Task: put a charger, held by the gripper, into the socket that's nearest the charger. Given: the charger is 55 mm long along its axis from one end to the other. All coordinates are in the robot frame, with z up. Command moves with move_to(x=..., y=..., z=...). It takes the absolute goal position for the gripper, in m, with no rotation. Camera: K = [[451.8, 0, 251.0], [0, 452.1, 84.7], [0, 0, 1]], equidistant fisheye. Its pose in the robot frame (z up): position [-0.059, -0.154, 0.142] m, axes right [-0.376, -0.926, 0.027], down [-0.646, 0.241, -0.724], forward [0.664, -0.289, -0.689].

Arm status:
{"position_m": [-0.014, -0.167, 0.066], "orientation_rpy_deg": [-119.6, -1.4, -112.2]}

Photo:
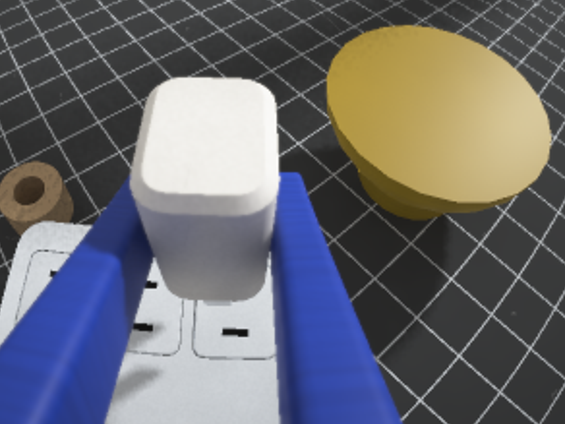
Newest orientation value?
[-119.6, -1.4, -112.2]

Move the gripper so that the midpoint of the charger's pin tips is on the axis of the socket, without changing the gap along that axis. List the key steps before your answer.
Now at [-0.014, -0.167, 0.066]
Move by [-0.004, -0.003, 0.000]
x: -0.014 - 0.004 = -0.018
y: -0.167 - 0.003 = -0.170
z: 0.066 + 0.000 = 0.066
Answer: move_to(x=-0.018, y=-0.170, z=0.066)

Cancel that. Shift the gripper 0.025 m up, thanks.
move_to(x=-0.014, y=-0.167, z=0.091)
